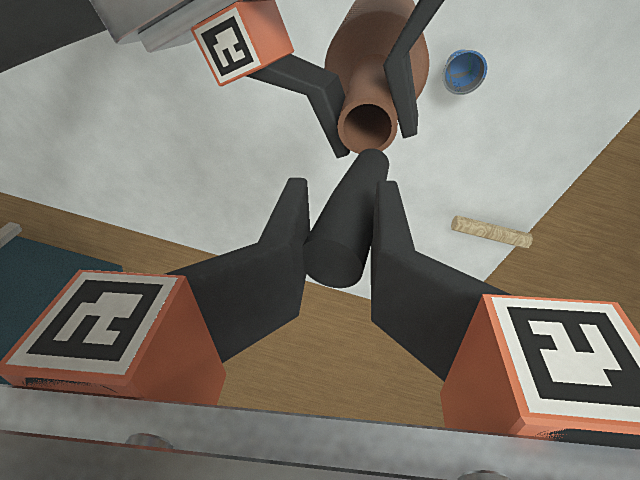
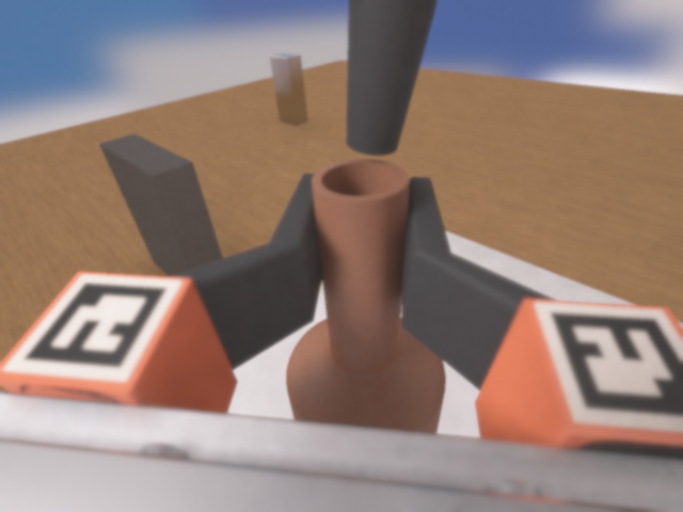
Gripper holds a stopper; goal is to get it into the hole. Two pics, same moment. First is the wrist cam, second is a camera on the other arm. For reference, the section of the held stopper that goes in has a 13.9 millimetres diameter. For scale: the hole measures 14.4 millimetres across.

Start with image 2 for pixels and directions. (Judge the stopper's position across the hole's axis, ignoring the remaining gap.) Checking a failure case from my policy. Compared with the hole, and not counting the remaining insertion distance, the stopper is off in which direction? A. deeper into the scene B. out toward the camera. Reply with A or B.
A

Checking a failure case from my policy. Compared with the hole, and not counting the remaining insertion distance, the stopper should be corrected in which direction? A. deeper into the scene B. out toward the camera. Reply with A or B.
B

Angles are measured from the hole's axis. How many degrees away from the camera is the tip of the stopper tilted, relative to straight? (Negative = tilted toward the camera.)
4°

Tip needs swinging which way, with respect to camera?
Toward the camera.

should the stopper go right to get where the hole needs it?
no

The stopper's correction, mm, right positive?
-2 mm

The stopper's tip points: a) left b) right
a

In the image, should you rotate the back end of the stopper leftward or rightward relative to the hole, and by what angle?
Leftward, 8°
